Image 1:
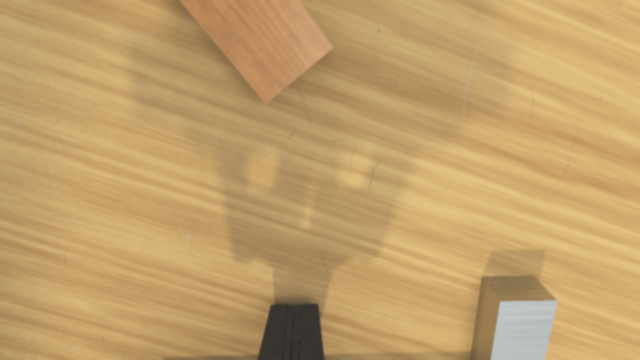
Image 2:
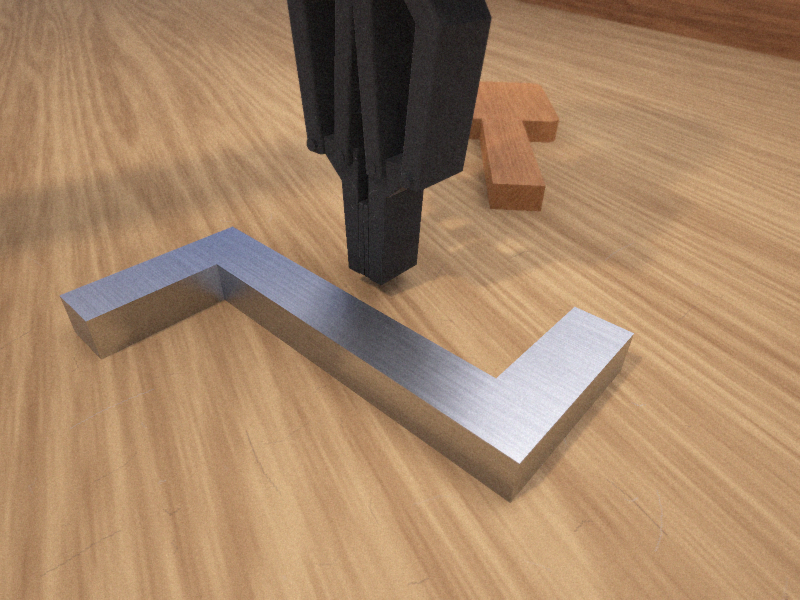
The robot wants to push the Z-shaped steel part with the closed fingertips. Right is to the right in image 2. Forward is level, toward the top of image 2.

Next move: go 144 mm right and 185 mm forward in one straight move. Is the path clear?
No
